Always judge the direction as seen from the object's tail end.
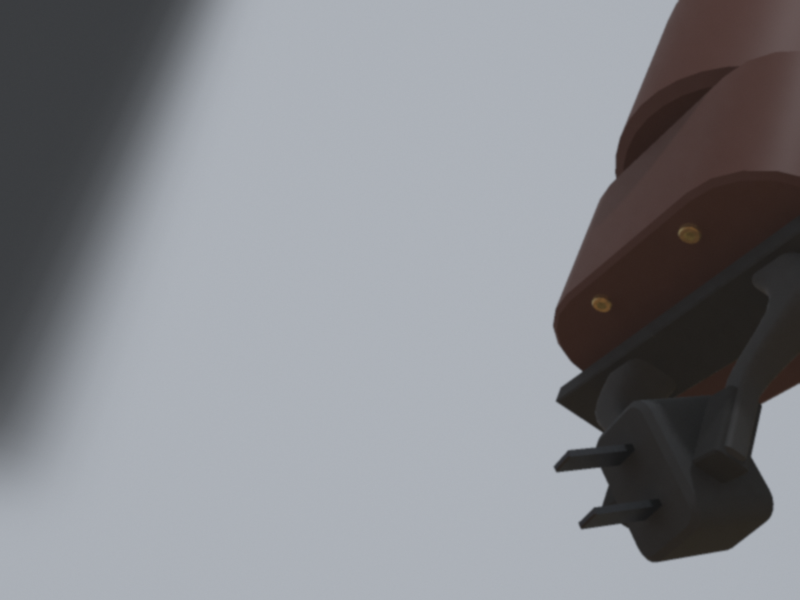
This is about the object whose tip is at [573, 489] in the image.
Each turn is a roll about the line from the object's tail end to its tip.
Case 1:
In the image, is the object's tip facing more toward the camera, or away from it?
Toward

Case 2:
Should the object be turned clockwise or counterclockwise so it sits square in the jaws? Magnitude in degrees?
11° counterclockwise
